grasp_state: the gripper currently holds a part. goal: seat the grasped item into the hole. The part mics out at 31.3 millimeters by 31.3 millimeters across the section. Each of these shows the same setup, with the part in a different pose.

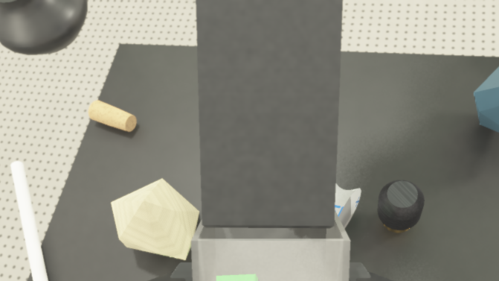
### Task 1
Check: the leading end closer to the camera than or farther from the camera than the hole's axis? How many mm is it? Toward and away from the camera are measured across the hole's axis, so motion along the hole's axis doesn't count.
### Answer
0 mm

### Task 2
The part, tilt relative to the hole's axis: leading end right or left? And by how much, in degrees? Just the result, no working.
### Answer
0.4° left
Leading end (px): (268, 211)

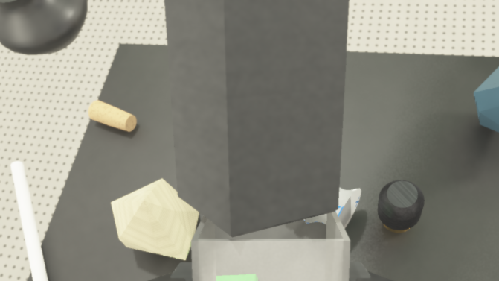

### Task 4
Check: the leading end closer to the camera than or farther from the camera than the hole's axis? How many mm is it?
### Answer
0 mm

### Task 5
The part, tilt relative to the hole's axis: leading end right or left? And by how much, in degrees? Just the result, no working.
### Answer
0.0°
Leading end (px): (255, 205)
